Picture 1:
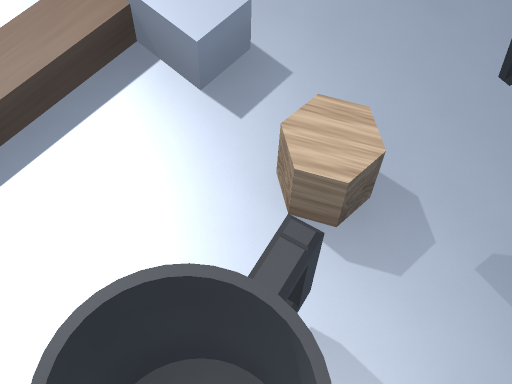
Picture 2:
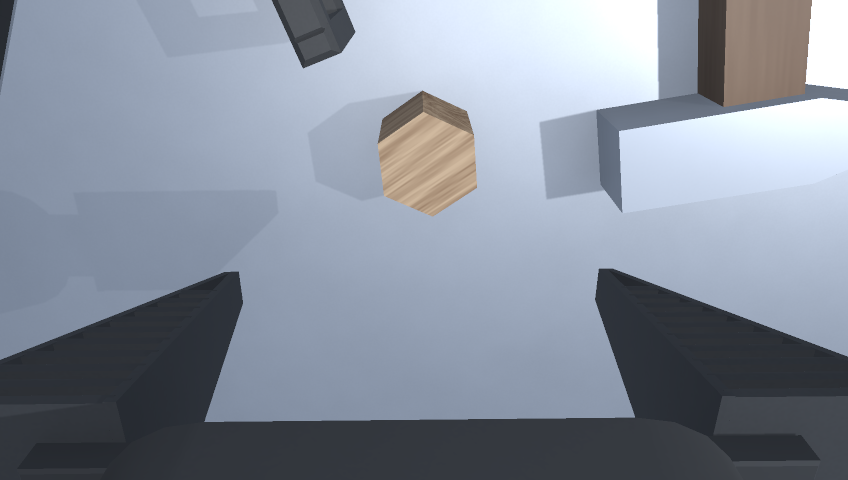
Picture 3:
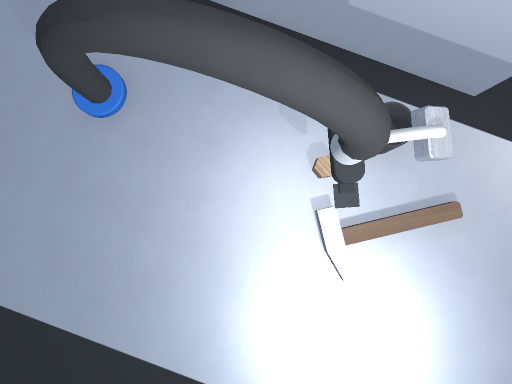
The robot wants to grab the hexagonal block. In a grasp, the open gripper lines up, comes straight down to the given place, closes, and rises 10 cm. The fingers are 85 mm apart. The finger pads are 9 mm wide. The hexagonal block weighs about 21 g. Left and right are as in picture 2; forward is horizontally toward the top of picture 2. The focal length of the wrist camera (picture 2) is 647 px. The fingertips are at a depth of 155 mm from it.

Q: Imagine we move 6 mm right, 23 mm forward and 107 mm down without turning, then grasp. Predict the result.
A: A finger catches its edge, and pushes it aside.
